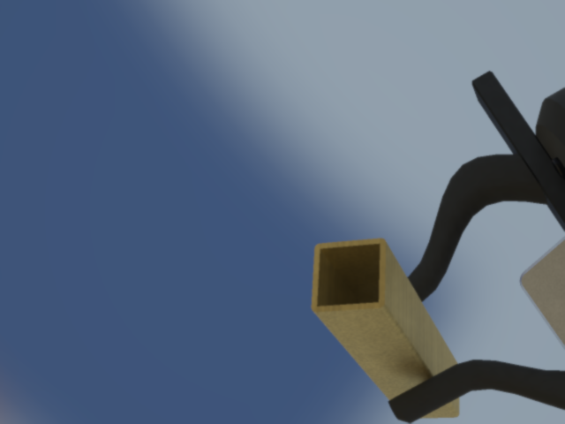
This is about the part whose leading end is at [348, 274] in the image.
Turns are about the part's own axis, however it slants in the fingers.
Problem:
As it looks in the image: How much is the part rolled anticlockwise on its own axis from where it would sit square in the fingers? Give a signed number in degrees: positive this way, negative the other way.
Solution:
-26
